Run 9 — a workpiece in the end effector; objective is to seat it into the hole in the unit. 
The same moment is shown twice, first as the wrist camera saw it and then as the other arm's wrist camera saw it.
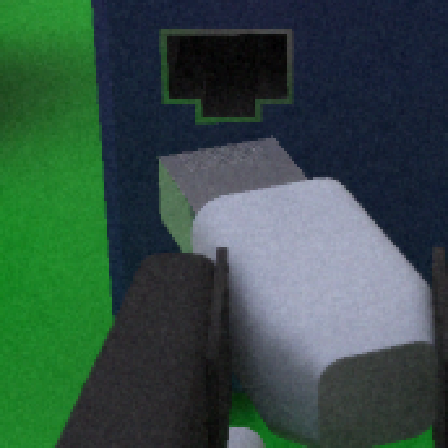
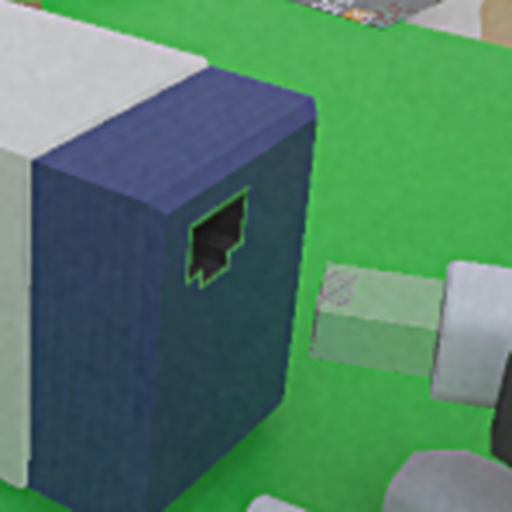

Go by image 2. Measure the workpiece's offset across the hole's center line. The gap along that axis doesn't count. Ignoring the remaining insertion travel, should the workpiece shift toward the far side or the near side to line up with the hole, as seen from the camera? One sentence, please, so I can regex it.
It should shift toward the near side.
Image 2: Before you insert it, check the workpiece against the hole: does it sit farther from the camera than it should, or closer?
Farther
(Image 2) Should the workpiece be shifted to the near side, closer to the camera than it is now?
Yes
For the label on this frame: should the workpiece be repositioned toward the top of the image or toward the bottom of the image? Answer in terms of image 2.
Top
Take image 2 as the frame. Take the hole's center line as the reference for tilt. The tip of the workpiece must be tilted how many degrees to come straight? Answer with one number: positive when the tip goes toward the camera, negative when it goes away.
-18°
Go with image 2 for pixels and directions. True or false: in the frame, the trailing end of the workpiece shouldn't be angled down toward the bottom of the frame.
False
